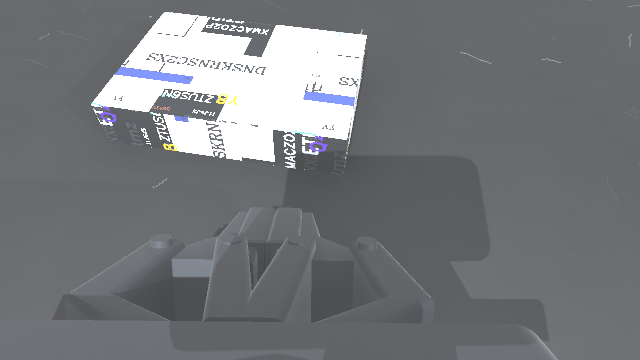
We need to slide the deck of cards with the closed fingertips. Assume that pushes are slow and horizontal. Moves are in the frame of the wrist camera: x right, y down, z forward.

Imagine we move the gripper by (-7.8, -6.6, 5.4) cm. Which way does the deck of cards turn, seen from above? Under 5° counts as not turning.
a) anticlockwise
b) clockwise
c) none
b

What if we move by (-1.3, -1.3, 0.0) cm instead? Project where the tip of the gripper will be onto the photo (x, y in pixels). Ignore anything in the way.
(230, 202)

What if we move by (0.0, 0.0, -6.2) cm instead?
(233, 315)

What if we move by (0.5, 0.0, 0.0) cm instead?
(295, 248)

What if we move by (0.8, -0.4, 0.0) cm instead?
(302, 235)
